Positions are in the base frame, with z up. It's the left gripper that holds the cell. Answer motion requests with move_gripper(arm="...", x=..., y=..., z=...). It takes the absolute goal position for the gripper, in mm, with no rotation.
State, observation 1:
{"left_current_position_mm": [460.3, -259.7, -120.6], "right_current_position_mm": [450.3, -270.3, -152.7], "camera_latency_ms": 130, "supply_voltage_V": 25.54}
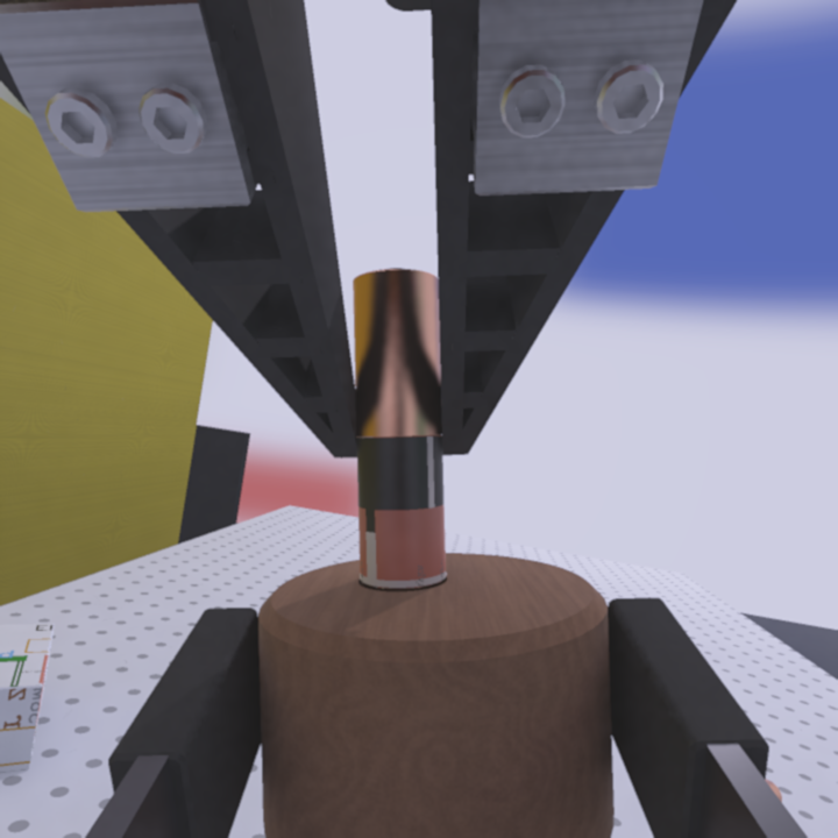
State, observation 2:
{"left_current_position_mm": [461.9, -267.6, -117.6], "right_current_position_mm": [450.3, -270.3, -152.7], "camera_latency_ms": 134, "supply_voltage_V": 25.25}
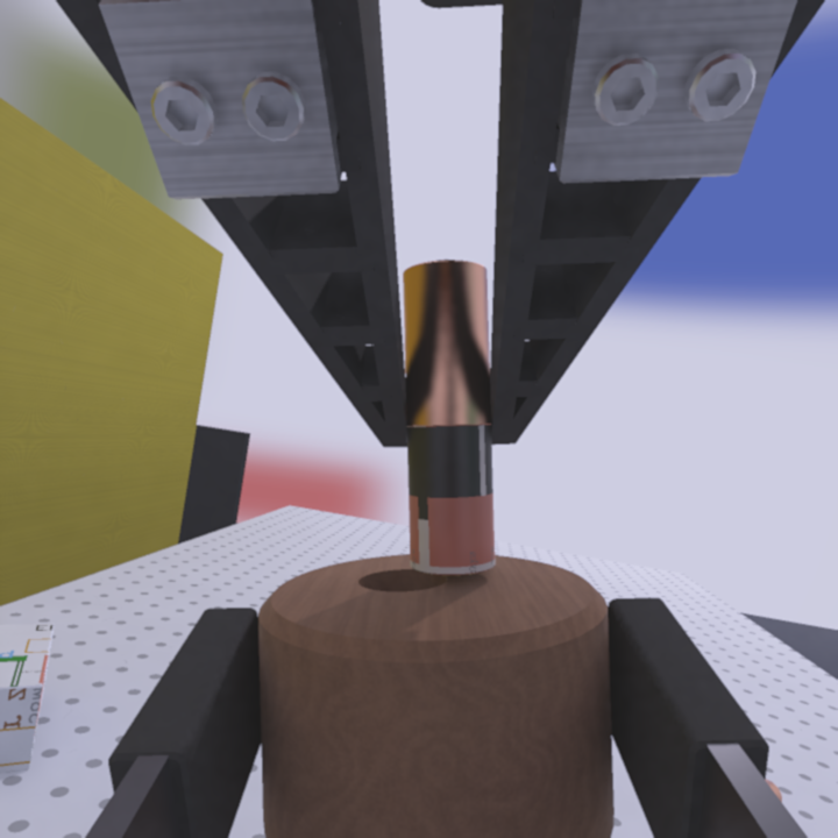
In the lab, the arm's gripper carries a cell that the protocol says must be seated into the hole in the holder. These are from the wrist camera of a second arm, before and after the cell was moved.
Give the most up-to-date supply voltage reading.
25.25 V
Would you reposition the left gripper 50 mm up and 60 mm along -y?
move_gripper(arm="left", x=461.9, y=-327.6, z=-67.6)
